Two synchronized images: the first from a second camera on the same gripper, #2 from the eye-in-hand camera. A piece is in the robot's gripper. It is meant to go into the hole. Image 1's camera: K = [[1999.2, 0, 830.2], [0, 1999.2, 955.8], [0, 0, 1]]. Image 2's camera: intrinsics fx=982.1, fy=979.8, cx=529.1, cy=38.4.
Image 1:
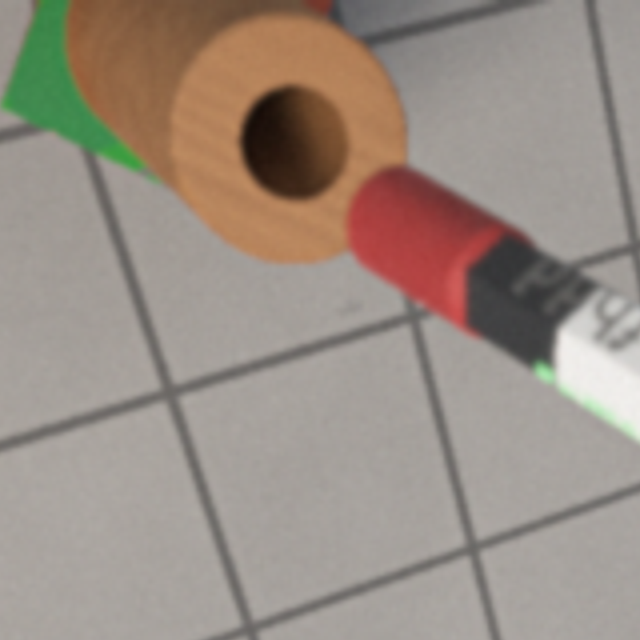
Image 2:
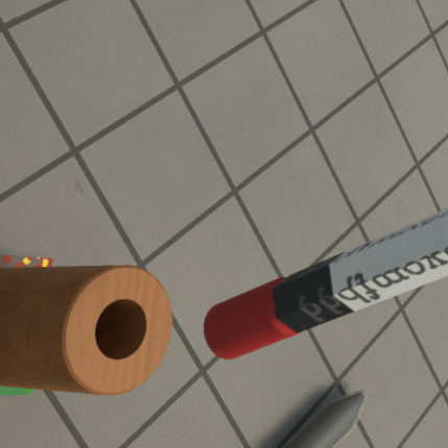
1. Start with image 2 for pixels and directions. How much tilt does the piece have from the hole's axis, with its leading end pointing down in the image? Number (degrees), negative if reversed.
16.1
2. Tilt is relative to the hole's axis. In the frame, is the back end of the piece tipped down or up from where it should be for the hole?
up
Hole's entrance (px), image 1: (294, 144)
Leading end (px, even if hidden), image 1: (385, 215)
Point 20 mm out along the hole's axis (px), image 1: (376, 208)
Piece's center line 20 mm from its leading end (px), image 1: (556, 320)
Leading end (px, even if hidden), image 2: (221, 332)
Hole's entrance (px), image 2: (121, 329)
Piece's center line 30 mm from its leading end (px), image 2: (381, 268)
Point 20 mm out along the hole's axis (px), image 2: (211, 331)
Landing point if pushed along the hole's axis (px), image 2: (121, 329)
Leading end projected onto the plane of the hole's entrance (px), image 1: (293, 143)
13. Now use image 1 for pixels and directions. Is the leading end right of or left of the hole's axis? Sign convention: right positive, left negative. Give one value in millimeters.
-0.1
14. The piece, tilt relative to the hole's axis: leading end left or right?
Left
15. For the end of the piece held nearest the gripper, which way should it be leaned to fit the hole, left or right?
left
